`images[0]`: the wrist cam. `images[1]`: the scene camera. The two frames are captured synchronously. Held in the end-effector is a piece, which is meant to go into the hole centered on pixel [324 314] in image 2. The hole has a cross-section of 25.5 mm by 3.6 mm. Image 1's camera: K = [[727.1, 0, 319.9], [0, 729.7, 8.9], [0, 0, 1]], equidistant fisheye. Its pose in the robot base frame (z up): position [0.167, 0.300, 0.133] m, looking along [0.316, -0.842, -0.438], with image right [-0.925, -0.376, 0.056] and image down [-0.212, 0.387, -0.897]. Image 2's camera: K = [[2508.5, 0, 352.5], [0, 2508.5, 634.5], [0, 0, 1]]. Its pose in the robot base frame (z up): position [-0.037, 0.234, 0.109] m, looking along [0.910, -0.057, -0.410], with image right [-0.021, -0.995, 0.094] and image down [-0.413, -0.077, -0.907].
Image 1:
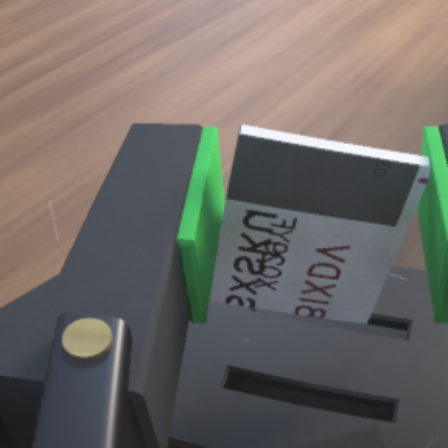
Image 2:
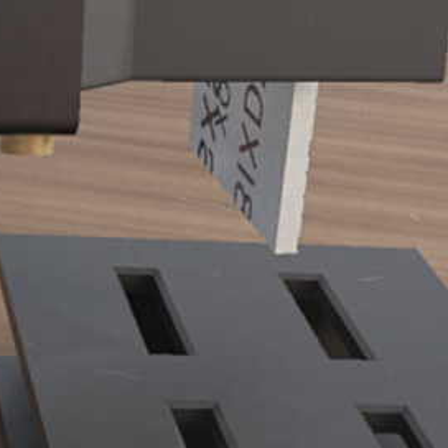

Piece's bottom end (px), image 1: [287, 308]
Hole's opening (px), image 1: [330, 316]
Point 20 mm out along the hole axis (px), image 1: [339, 229]
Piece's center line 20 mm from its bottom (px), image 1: [316, 216]
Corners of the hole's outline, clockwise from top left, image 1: [257, 293], [408, 321], [406, 338], [252, 308]
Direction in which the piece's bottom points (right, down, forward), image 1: [-0.22, 0.86, 0.46]
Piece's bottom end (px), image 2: [240, 198]
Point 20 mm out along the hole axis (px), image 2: [344, 102]
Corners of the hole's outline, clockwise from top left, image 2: [282, 273], [317, 275], [371, 358], [332, 357]
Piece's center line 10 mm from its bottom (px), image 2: [251, 97]
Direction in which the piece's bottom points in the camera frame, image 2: [-0.13, 0.83, 0.55]
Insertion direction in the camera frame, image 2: [-0.09, 0.91, 0.41]
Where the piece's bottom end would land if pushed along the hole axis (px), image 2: [233, 293]
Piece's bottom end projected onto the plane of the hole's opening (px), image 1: [285, 345]
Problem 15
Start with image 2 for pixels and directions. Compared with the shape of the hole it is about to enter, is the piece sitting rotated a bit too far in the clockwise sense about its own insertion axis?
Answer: No
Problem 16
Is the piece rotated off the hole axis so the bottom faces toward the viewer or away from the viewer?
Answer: Away
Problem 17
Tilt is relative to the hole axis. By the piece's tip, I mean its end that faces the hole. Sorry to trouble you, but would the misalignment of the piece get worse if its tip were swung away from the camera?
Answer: Yes
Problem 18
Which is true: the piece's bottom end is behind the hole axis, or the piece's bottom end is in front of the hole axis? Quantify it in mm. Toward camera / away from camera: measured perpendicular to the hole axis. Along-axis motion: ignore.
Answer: 3.9 mm behind
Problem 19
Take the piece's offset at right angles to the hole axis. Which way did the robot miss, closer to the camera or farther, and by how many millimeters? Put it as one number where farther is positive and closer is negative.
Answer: +3.9 mm
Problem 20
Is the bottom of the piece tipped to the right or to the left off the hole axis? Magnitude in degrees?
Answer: 1.9° left
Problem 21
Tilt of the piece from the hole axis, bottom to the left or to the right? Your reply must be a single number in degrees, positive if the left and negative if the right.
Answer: 1.9
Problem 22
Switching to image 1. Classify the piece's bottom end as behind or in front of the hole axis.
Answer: In front
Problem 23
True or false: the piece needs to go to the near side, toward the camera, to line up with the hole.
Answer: False
